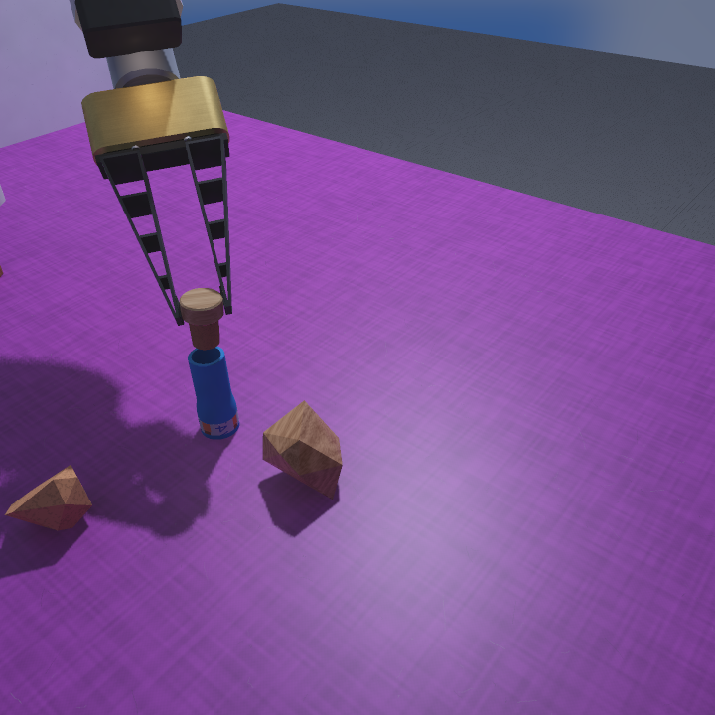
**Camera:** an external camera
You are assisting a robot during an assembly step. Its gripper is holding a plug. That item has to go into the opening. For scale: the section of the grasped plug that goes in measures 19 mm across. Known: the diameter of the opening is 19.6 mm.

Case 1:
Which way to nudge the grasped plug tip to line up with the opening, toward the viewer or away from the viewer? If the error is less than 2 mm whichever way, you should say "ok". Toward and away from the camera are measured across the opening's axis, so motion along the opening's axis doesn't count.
Away

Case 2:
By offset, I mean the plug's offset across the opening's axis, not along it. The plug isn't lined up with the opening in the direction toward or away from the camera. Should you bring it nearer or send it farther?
Farther

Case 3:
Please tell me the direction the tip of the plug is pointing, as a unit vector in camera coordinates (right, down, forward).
[-0.04, 0.80, 0.60]

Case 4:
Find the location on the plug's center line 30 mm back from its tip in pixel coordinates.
(201, 302)

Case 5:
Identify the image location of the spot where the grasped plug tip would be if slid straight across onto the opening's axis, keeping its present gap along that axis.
(203, 339)

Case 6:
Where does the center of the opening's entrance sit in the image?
(206, 355)

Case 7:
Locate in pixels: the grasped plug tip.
(206, 341)

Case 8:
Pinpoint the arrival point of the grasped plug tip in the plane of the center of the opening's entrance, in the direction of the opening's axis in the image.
(209, 357)

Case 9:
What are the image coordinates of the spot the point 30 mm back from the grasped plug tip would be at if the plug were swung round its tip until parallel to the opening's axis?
(198, 302)

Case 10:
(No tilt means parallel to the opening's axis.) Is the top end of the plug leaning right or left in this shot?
Right.

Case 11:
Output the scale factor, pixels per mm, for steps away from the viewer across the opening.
0.9

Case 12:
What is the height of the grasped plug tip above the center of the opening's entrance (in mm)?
12.7 mm

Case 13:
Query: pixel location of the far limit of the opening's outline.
(204, 347)

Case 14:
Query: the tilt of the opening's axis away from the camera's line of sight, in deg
54 deg
